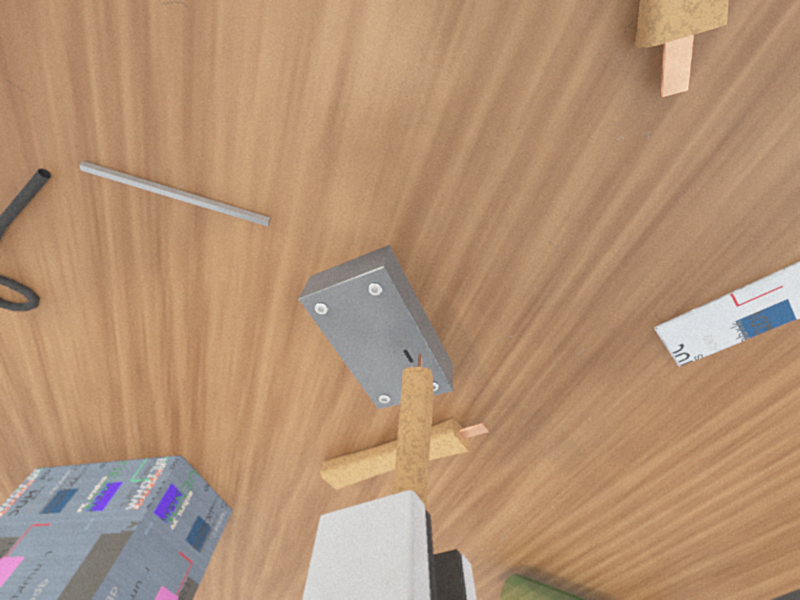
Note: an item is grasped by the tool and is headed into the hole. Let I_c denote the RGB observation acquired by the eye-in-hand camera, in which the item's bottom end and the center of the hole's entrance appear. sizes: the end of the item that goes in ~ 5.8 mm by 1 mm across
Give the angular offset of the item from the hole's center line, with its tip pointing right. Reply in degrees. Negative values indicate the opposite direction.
0
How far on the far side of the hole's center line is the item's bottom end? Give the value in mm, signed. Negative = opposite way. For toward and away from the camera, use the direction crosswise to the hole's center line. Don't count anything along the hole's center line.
-1.9
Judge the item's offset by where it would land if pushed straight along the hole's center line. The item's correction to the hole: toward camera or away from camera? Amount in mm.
Away from camera, 1.9 mm.
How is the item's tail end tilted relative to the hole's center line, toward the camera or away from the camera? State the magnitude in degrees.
0°
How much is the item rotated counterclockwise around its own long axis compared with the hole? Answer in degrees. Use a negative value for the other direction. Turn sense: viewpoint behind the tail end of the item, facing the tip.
-21
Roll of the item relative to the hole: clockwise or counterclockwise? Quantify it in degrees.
21° clockwise
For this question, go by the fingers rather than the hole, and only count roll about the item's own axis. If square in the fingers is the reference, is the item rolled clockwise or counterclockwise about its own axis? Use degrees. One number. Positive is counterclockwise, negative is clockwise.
-21
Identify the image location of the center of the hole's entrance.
(408, 356)
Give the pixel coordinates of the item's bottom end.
(420, 359)
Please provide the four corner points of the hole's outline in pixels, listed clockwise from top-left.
(402, 350), (406, 349), (414, 362), (410, 363)
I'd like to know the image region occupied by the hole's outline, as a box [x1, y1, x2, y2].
[402, 349, 414, 363]
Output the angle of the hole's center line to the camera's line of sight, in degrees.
43
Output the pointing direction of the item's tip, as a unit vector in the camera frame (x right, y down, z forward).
[0.09, -0.56, 0.82]
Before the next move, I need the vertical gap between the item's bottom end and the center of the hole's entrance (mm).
3.0
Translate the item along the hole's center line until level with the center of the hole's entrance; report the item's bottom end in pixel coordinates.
(420, 353)
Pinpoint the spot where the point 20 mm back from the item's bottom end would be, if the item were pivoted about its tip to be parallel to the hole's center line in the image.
(416, 409)
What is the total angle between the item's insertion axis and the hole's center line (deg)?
0
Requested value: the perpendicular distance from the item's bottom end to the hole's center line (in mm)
4.4
